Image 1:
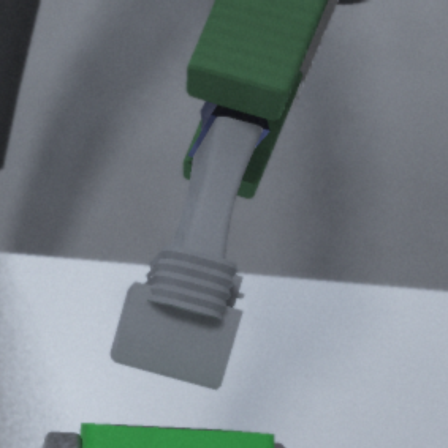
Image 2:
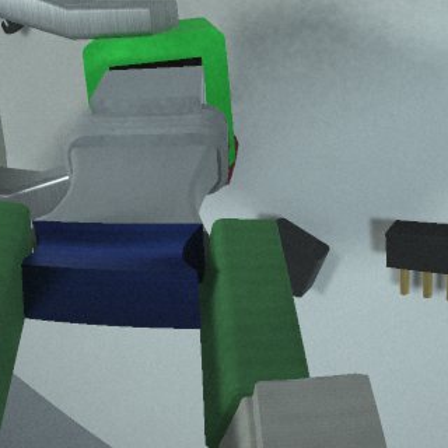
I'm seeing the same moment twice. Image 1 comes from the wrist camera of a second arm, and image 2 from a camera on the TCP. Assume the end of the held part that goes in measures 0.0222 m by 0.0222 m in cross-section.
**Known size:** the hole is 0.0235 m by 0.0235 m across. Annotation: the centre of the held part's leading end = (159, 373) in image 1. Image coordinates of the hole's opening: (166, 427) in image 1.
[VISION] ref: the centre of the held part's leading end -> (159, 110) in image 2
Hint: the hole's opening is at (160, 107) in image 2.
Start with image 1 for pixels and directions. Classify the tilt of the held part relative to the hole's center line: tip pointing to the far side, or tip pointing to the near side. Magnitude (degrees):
6.1° to the far side
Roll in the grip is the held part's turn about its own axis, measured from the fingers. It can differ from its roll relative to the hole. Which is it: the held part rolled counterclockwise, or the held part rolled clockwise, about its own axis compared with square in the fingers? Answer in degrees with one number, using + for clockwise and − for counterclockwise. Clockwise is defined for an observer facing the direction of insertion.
-10.5
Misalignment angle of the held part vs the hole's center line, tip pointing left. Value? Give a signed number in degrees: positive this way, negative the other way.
13.5
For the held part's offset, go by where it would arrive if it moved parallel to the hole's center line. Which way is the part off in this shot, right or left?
It's off to the left.
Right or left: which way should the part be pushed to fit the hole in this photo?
It should be pushed to the right.
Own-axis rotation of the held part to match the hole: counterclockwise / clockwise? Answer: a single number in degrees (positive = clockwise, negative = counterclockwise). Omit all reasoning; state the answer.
-1.2
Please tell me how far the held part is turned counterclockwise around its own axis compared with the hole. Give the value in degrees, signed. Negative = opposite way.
-1.2
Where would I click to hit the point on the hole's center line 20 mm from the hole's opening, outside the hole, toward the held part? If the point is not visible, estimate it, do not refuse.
(169, 336)
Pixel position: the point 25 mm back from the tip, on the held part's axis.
(191, 261)
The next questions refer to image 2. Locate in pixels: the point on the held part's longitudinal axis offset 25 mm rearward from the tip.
(143, 167)
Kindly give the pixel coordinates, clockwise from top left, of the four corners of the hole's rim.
(108, 66), (201, 56), (210, 145), (119, 155)
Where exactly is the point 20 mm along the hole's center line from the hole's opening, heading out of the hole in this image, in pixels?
(159, 127)
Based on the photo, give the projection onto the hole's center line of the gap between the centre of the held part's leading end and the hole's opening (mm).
12
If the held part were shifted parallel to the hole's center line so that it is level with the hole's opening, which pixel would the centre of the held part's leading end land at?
(159, 99)
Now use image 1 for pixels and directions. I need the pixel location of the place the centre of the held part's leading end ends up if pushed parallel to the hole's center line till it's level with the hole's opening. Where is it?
(157, 427)
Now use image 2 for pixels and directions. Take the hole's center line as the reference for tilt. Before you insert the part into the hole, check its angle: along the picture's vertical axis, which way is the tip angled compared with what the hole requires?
Up
